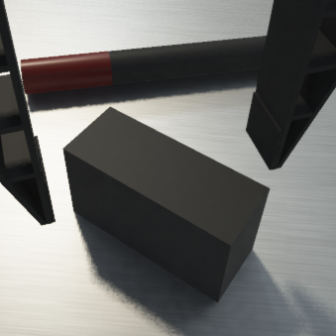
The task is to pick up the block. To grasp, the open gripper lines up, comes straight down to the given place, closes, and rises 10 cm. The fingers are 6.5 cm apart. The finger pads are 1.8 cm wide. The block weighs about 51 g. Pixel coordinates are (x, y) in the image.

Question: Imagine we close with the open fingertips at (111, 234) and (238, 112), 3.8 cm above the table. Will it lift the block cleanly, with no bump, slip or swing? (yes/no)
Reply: no
